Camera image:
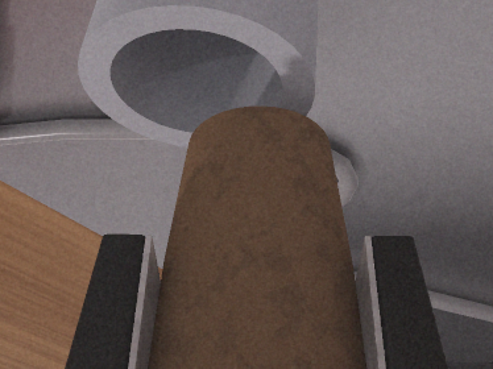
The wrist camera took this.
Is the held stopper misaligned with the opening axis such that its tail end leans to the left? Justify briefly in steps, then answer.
Leading end at (259, 149)
20 mm back along its center line: (258, 288)
If it were straight, that would be at (245, 291)
The difference has a component of 11.4 px to the right
At about 8.13 px/mm, that's 11.4 / 8.13 = 1.4 mm
Its tail end leans asin(1.4 / 20) = 4° that way, so its leading end points to the left
So: no
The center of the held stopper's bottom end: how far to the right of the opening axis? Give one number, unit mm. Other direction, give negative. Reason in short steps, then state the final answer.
Leading end at (259, 149), opening at (196, 85)
Gap along the axis ≈ 5.2 mm
Pushed straight in, it lands at (262, 118)
Its miss has a component of 69.7 px to the right
Scale that way ≈ 6.91 px/mm
Offset = 69.7 / 6.91 = 10.1 mm
So: 10.1
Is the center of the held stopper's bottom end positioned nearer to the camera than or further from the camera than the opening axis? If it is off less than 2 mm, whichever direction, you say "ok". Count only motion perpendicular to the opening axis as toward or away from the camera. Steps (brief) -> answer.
Leading end at (259, 149), opening at (196, 85)
Gap along the axis ≈ 5.2 mm
Pushed straight in, it lands at (262, 118)
Its miss has a component of 24.2 px further from the camera
Scale that way ≈ 3.97 px/mm
Offset = 24.2 / 3.97 = 6.1 mm
So: further
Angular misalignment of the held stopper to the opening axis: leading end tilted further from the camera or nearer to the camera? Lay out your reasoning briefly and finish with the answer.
If it were straight, the held stopper would be seen about 59° from end-on
It's seen about 56° from end-on
Its tail end leans 59 - 56 = 3° nearer to the camera, so its leading end points further from the camera
So: further
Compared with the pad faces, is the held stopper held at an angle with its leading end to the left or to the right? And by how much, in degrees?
0 deg
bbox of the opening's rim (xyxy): [110, 29, 282, 133]
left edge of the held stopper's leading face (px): (188, 144)
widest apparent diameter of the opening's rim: 173 px
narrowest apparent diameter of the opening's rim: 102 px
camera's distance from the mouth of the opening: 10.3 cm
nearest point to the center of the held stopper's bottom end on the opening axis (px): (190, 117)
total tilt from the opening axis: 5 deg
